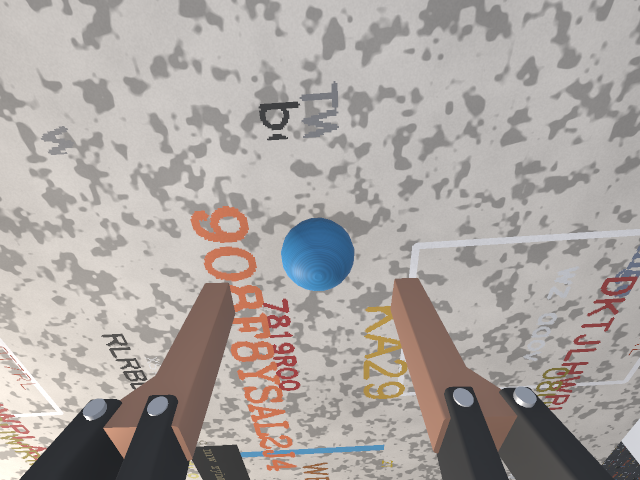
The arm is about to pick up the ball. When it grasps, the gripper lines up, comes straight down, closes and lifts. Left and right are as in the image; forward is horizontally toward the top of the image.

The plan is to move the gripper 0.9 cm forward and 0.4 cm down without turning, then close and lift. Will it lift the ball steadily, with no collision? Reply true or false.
false
